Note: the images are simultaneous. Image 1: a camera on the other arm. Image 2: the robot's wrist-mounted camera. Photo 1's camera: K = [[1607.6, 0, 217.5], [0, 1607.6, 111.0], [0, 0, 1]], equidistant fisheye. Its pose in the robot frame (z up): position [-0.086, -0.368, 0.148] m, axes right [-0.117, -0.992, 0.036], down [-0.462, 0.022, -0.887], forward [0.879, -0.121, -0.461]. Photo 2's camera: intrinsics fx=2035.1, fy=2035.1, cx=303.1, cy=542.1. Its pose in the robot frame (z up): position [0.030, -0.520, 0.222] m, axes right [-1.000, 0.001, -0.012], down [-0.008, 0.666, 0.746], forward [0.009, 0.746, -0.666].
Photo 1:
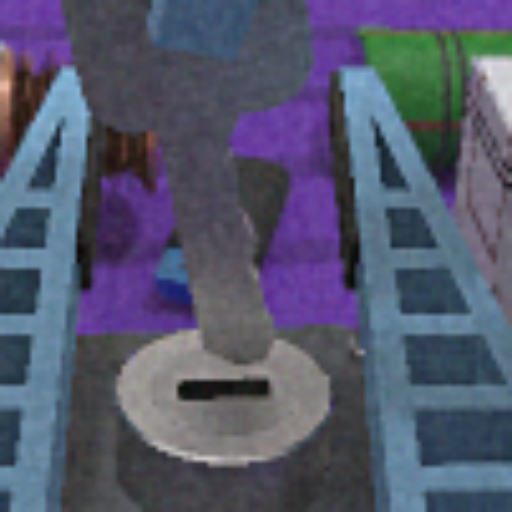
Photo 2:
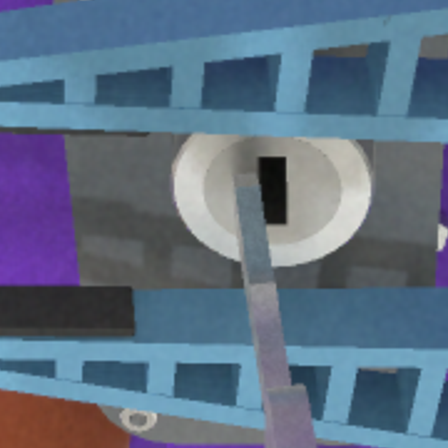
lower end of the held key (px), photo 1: [249, 354]
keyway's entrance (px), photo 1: [224, 389]
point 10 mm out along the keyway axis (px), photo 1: [228, 304]
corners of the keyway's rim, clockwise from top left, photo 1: [176, 382], [268, 378], [272, 397], [179, 401]
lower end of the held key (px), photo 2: [244, 182]
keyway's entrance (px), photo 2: [272, 191]
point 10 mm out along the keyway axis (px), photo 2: [270, 253]
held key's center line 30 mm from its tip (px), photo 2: [282, 423]
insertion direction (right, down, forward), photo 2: [0.01, -0.75, 0.67]
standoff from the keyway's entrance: 2 mm
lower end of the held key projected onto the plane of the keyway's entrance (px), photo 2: [244, 169]
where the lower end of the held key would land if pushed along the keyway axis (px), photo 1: [248, 370]
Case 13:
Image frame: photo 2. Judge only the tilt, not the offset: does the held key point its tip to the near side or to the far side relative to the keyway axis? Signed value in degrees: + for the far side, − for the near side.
-11
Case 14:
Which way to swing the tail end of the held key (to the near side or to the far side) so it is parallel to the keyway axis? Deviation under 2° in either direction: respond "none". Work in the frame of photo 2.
near side
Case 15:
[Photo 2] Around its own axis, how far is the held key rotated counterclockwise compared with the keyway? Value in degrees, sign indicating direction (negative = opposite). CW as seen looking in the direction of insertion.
0
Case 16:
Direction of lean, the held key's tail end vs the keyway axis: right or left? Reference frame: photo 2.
right
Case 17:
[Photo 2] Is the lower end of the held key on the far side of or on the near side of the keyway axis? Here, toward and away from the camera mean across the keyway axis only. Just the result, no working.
near side
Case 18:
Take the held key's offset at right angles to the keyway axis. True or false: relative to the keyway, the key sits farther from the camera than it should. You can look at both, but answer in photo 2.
False
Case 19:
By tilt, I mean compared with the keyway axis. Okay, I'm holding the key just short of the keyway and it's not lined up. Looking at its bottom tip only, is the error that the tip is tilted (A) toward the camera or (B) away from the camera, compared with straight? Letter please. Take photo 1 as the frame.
B
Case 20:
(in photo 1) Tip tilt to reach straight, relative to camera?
10° toward the camera.
